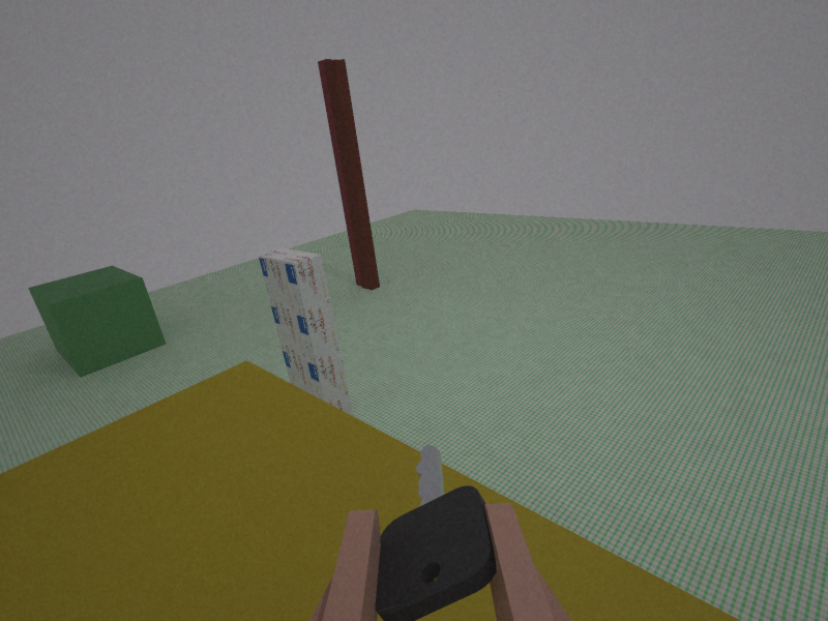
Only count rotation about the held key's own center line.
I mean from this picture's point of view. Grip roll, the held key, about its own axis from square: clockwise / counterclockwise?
Counterclockwise

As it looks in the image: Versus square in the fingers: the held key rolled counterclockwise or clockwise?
Counterclockwise

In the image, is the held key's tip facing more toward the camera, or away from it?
Away
